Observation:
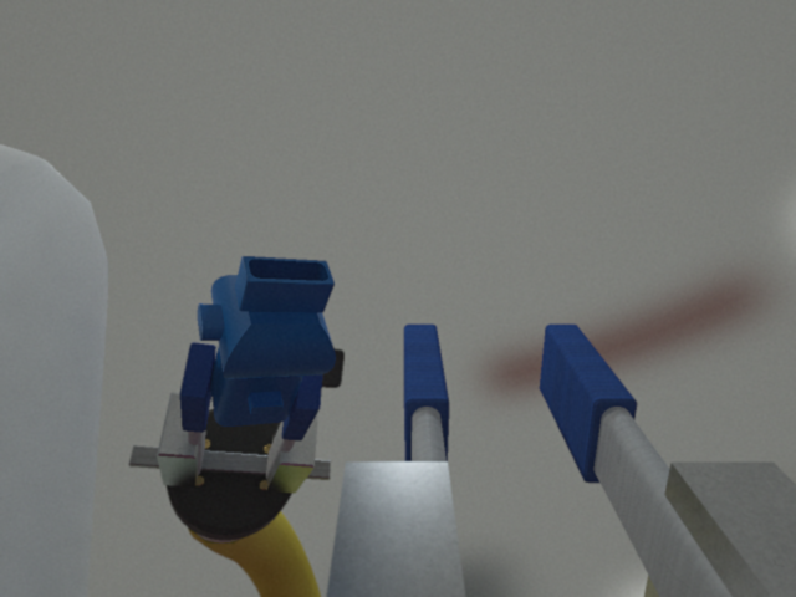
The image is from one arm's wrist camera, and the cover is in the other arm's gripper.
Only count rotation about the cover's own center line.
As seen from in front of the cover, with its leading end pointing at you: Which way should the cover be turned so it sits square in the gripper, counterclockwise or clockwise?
Clockwise

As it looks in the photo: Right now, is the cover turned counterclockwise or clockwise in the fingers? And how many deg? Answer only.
Counterclockwise, 15 degrees

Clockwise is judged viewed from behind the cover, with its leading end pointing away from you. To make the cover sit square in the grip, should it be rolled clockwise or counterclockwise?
Counterclockwise
